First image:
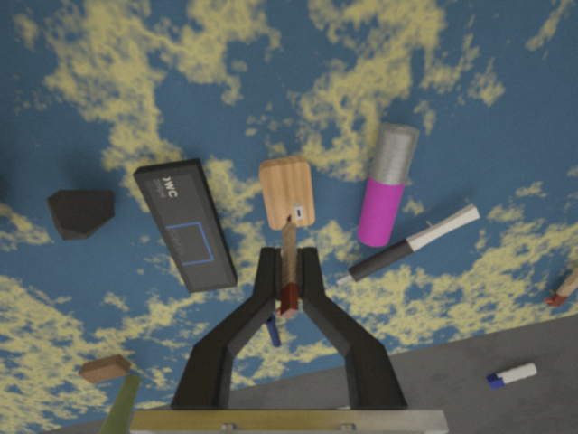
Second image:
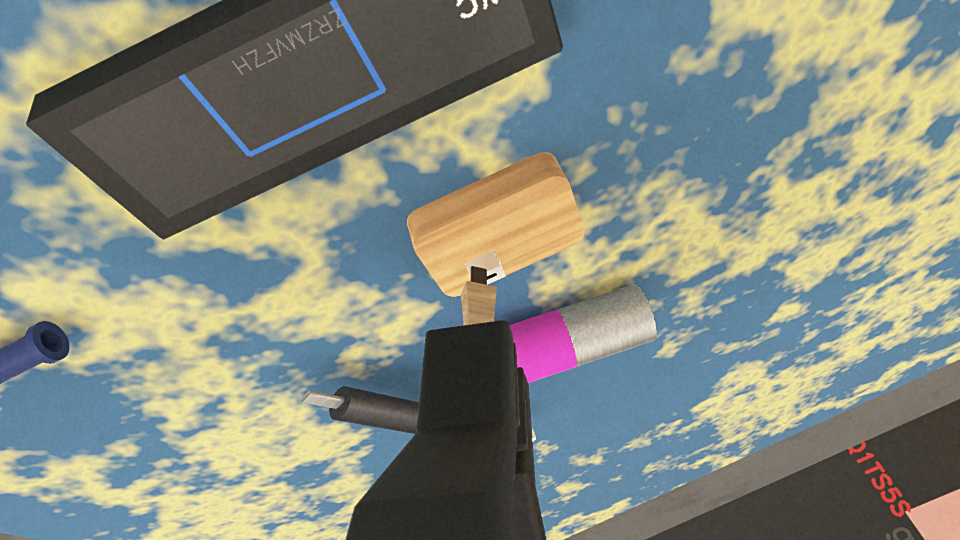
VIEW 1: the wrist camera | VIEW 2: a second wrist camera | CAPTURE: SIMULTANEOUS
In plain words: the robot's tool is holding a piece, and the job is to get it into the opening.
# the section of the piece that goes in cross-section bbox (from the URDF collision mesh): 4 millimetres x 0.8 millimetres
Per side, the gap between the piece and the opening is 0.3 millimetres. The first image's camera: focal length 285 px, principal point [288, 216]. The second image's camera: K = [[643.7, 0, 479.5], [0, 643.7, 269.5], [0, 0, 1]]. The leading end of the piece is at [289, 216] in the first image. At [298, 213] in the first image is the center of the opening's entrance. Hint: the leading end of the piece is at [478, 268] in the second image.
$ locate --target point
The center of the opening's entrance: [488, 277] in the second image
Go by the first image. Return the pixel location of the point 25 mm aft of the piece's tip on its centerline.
[289, 255]

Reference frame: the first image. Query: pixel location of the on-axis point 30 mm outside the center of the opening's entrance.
[305, 249]

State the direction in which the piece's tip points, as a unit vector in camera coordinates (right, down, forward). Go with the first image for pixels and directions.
[0.00, -0.75, 0.67]

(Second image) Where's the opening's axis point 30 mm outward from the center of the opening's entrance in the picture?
[526, 380]

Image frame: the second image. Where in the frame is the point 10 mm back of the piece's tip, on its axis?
[478, 301]

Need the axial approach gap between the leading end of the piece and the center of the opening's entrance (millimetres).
0.6

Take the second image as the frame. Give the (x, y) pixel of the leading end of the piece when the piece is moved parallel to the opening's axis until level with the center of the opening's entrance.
[478, 266]

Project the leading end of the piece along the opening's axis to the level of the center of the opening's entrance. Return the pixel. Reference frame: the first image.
[288, 215]

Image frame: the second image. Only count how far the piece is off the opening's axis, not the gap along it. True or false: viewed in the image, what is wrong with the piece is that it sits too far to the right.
False

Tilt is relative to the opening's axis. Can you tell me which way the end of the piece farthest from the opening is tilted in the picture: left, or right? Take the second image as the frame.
Left

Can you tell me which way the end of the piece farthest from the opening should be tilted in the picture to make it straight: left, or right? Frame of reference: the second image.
Right

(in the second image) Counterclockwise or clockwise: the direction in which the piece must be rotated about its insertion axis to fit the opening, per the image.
counterclockwise

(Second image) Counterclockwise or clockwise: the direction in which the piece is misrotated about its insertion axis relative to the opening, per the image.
clockwise

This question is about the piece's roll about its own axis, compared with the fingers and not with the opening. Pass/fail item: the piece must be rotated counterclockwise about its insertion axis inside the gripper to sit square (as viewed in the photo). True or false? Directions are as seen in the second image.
True

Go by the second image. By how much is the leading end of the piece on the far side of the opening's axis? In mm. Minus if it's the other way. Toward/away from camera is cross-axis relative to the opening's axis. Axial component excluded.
-5.3

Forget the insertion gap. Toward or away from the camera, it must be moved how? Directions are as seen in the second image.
Away from the camera

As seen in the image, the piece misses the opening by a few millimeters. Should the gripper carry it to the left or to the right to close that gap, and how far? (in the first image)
To the right, 5.5 mm

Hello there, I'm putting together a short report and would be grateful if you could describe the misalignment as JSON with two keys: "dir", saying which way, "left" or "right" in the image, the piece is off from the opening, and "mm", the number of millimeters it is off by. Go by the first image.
{"dir": "left", "mm": 5.5}

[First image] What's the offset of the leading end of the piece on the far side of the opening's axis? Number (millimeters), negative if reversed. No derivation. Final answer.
0.7

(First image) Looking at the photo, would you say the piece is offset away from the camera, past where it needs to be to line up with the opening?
Yes
